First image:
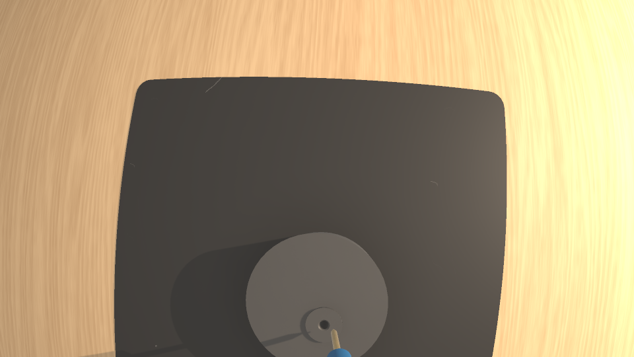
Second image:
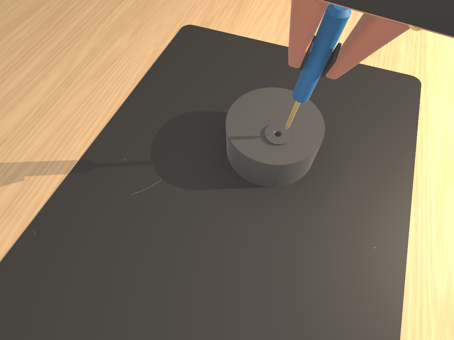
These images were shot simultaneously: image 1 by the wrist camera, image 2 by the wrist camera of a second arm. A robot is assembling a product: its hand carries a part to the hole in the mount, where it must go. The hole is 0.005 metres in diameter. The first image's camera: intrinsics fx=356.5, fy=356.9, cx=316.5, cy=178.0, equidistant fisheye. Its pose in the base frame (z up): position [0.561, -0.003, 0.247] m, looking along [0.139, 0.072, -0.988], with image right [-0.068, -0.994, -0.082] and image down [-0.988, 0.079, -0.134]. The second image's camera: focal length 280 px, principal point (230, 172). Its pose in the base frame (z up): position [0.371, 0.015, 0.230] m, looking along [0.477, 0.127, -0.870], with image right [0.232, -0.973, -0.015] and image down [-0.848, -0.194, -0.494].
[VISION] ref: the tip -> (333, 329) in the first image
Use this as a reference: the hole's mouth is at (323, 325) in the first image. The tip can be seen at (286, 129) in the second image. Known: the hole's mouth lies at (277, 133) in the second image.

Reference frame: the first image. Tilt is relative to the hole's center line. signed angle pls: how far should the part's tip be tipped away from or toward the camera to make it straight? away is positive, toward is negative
+3°
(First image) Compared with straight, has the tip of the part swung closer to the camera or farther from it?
closer
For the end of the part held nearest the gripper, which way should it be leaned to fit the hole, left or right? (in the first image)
left
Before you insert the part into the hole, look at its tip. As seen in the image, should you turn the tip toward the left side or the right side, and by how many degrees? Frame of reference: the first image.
The right side, 6 degrees
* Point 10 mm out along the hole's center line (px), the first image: (322, 330)
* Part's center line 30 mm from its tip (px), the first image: (337, 352)
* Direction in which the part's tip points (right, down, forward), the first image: [-0.02, 0.07, 1.00]
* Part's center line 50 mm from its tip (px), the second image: (307, 82)
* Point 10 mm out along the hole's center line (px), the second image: (279, 125)
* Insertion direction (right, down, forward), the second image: [0.02, 0.49, 0.87]
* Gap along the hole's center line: 7.2 mm
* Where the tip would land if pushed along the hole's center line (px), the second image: (284, 135)
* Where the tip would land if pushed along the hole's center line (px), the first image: (333, 325)
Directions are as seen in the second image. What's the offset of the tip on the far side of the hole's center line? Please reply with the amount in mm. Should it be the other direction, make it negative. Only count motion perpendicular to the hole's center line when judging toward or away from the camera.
-0.3
